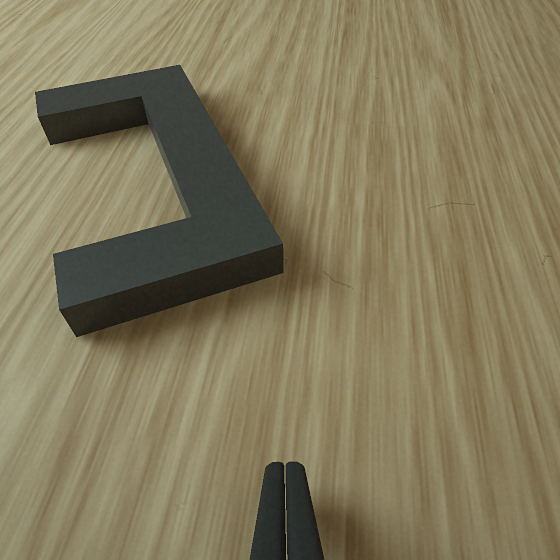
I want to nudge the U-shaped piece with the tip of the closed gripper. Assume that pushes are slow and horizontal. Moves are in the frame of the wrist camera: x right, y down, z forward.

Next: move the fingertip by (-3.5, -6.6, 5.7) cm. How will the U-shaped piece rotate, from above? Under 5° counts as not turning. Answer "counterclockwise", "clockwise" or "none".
none

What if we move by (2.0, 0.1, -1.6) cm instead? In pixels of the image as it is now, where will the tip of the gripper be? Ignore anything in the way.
(395, 515)
